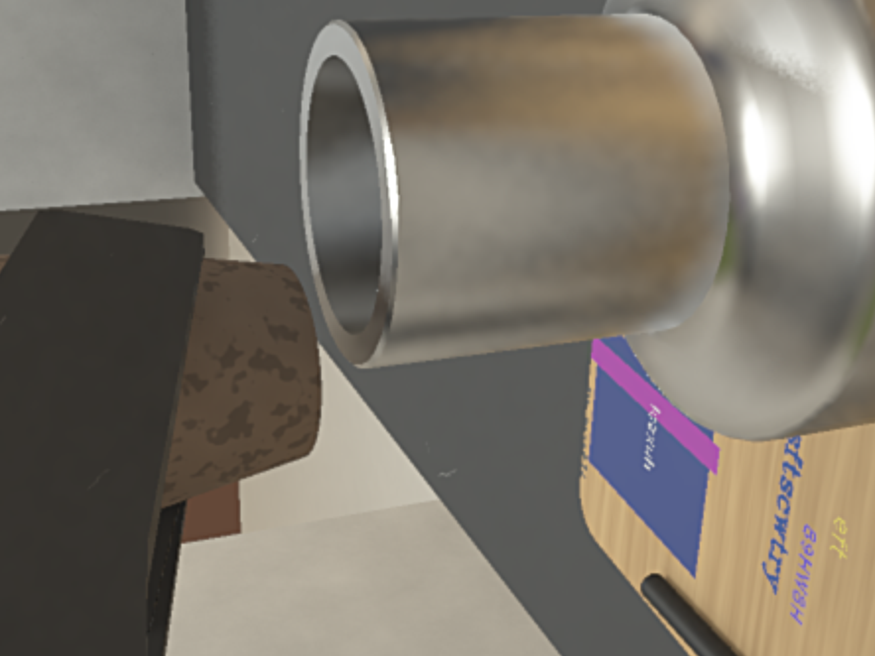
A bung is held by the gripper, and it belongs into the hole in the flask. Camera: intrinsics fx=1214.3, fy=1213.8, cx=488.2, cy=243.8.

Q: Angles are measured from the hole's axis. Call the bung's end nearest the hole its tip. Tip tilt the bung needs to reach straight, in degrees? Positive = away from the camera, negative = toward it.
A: -4.5°
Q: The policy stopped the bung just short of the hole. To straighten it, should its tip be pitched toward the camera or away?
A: Its tip should be pitched toward the camera.
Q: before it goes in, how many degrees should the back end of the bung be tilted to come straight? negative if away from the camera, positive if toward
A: -4.5°
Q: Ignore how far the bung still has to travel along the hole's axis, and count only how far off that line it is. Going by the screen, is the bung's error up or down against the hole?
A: The error is down on the screen.
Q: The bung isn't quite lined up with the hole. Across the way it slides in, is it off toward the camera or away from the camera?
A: away
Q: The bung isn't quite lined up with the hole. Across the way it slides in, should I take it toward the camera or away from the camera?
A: toward
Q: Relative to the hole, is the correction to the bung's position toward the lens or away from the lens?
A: Toward the lens
